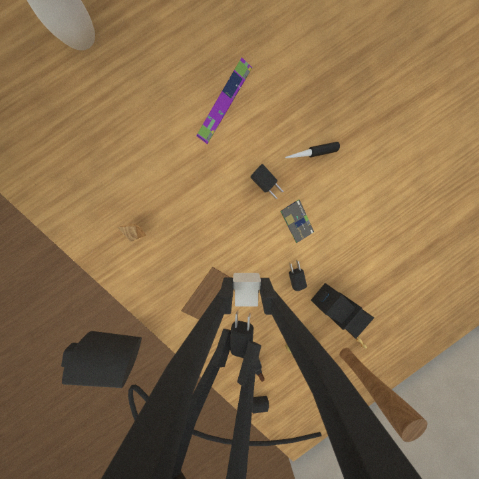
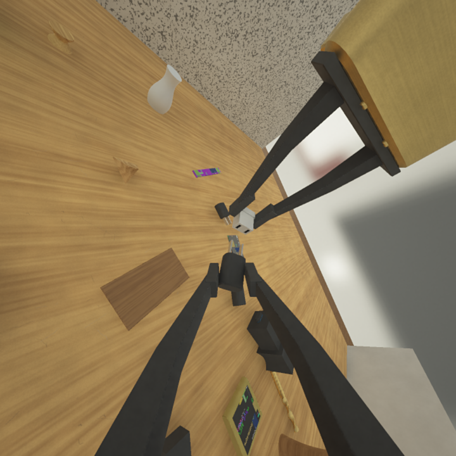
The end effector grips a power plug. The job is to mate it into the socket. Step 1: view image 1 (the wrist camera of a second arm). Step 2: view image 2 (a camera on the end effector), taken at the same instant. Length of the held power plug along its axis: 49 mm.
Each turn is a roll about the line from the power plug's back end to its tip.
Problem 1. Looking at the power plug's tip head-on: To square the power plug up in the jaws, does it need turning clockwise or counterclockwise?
clockwise
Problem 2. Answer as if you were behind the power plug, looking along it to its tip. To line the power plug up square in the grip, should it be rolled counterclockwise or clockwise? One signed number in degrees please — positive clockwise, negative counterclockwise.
-23
